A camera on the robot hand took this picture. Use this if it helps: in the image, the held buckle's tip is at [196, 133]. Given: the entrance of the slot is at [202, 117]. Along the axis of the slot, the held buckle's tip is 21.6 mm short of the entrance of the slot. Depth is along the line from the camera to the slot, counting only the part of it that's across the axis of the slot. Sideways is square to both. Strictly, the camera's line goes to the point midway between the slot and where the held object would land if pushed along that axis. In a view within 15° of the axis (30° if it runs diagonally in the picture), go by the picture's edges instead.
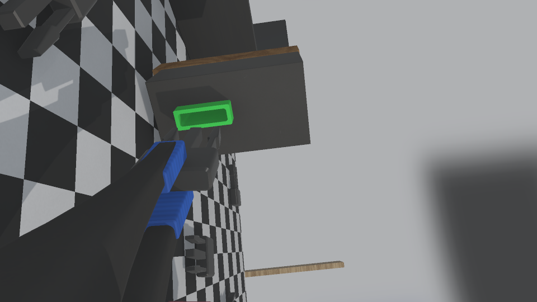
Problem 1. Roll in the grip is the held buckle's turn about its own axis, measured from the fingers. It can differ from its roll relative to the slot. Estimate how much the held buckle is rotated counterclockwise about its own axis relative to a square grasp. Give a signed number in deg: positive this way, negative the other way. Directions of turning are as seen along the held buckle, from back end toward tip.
-2
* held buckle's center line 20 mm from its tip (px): [187, 149]
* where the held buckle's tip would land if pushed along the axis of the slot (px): [204, 117]

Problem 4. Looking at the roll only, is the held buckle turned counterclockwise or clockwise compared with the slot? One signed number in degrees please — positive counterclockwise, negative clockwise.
-6

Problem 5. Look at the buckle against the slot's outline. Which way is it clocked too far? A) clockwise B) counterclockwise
A
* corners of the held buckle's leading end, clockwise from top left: [172, 127], [219, 126], [220, 138], [174, 139]

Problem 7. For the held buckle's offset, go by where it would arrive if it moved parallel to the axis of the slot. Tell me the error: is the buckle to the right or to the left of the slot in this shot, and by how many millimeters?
To the right, 1 millimeter
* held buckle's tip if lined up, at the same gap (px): [195, 132]
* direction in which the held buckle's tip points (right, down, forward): [0.01, -0.38, 0.92]
